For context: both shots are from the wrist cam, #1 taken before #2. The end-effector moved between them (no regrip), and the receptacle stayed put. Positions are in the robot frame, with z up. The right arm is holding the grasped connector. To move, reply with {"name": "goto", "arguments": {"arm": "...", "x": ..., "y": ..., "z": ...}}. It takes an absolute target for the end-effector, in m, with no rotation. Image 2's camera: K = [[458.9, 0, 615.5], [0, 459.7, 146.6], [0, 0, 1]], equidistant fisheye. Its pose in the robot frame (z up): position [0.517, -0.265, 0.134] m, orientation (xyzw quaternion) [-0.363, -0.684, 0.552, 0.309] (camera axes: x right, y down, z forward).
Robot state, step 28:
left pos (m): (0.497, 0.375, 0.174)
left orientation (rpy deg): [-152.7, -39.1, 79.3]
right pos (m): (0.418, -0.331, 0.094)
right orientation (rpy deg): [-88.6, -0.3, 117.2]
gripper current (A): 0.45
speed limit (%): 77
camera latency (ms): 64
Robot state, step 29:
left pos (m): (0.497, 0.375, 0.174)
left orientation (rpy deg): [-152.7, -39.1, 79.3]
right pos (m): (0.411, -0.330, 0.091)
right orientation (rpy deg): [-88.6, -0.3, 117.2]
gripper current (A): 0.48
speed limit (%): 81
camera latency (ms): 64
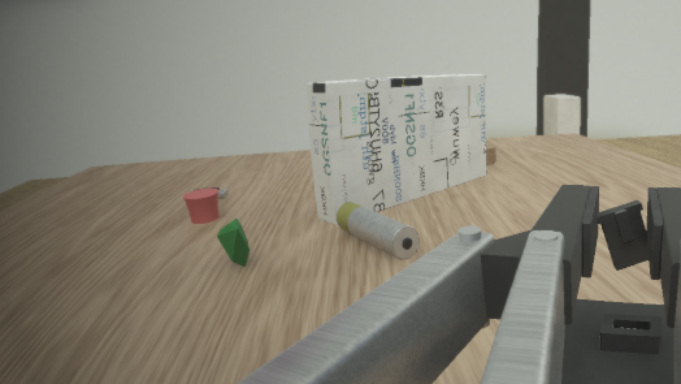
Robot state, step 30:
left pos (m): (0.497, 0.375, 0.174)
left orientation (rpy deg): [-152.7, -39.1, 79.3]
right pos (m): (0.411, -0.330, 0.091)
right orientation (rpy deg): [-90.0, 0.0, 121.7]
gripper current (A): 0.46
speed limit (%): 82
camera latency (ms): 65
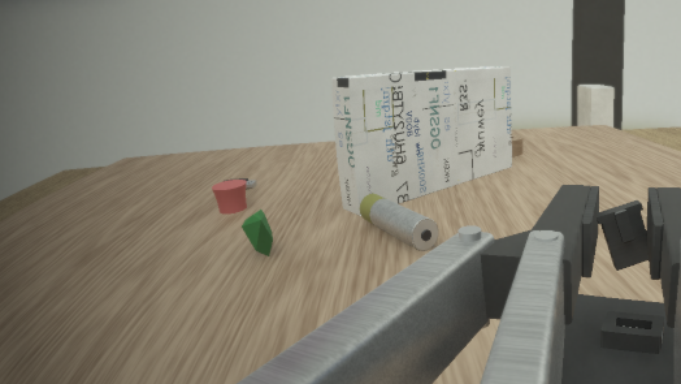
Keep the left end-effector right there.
{"name": "goto", "arguments": {"arm": "left", "x": 0.497, "y": 0.375, "z": 0.174}}
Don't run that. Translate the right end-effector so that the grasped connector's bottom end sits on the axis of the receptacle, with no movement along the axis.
{"name": "goto", "arguments": {"arm": "right", "x": 0.406, "y": -0.332, "z": 0.091}}
